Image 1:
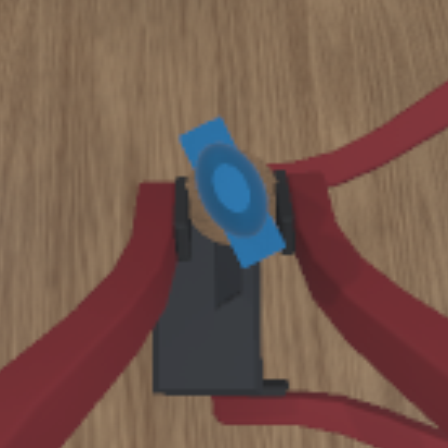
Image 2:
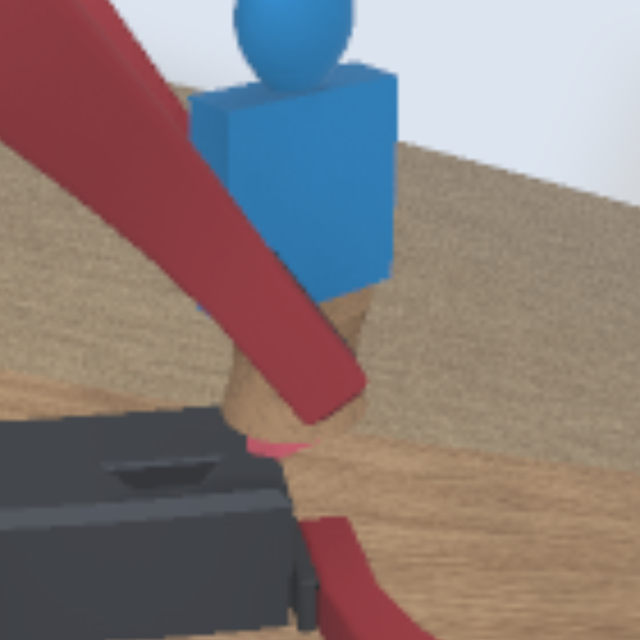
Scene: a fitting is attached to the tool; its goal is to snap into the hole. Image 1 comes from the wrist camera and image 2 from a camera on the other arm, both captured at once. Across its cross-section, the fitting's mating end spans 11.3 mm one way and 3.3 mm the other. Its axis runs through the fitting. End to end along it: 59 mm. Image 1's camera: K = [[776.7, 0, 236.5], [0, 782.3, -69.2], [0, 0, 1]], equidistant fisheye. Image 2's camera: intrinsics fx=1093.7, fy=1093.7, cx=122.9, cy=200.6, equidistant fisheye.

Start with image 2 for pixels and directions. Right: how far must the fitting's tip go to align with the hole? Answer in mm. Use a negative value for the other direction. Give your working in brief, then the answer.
Tip at (293, 443), hole at (165, 473)
Gap along the axis ≈ 3.3 mm
Pushed straight in, it lands at (293, 466)
Its miss has a component of 128.3 px right
Scale that way ≈ 8.33 px/mm
Offset = 128.3 / 8.33 = 15.4 mm
=> -15.4

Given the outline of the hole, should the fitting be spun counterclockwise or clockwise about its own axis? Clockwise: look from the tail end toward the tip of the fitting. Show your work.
Across its tip, its midline runs from (257, 458) to (328, 429)
Matched to the hole, that would run from (250, 447) to (336, 439)
So it's rolled about 26° counterclockwise
=> clockwise
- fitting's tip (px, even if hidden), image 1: (232, 199)
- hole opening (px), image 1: (228, 274)
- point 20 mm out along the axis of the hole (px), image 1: (227, 282)
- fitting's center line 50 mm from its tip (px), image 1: (231, 190)
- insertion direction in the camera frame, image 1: [0.00, 0.36, 0.93]
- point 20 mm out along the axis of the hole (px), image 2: (157, 327)
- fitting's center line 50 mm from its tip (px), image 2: (295, 25)
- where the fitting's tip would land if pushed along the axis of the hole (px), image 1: (232, 199)
